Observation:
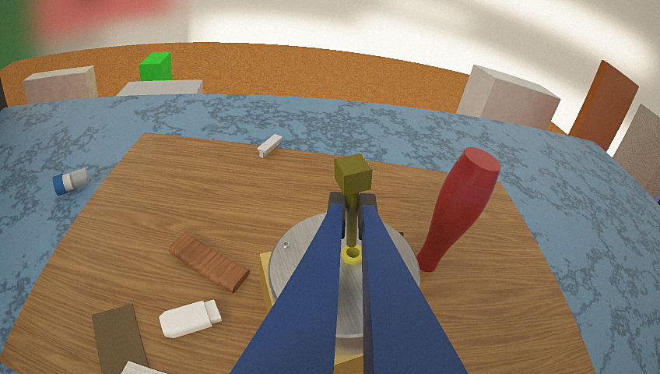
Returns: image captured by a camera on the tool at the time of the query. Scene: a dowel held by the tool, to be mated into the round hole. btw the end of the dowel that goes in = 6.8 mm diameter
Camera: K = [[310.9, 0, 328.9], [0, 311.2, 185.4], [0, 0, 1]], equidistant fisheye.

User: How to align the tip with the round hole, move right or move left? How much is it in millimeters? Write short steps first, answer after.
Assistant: Tip at [351, 243], round hole at [353, 252]
Gap along the axis ≈ 6.2 mm
Pushed straight in, it lands at [350, 249]
Its miss has a component of 2.8 px left
Scale that way ≈ 1.53 px/mm
Offset = 2.8 / 1.53 = 1.8 mm
=> 1.8 mm right
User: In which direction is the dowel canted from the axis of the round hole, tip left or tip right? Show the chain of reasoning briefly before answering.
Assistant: Tip at [351, 243]
50 mm back along its center line: [352, 183]
If it were straight, that would be at [359, 184]
The difference has a component of 6.5 px left
At about 1.88 px/mm, that's 6.5 / 1.88 = 3.5 mm
Its tail end leans asin(3.5 / 50) = 4° that way, so its tip points right
=> Right
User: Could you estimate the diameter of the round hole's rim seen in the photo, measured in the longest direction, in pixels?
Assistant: 13
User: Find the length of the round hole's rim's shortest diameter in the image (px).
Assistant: 11
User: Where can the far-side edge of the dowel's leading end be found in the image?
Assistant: [352, 239]
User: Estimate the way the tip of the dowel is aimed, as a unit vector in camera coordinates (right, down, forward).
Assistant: [0.04, 0.76, 0.65]
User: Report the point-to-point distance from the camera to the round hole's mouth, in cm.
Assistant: 20.4 cm
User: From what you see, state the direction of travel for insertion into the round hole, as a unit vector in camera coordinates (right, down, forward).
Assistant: [-0.03, 0.76, 0.65]
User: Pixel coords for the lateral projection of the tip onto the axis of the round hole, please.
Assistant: [353, 246]
